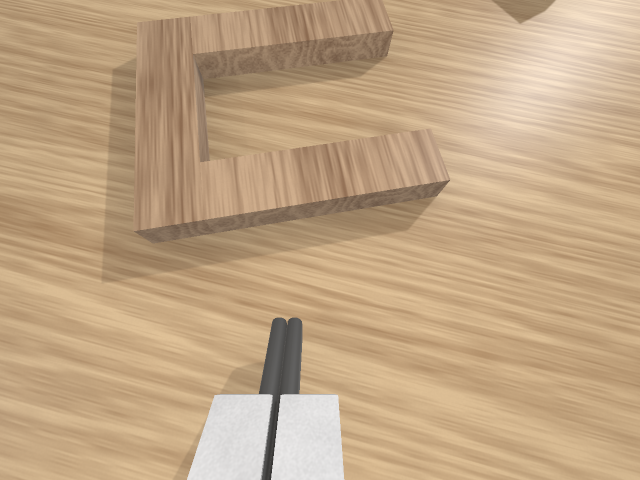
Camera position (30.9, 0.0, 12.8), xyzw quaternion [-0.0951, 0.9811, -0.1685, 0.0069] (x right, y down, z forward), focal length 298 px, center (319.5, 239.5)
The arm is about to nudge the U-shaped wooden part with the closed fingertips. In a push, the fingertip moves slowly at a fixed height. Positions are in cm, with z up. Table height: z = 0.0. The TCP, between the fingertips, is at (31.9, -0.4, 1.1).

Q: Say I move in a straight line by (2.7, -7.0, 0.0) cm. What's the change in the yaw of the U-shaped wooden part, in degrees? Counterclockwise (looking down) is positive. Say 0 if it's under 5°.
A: 0

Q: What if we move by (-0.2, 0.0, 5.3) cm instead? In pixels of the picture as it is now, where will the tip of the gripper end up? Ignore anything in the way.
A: (274, 318)

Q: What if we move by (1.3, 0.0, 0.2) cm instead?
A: (253, 322)

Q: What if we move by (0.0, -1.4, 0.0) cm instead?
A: (295, 292)

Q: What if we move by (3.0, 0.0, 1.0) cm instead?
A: (202, 311)
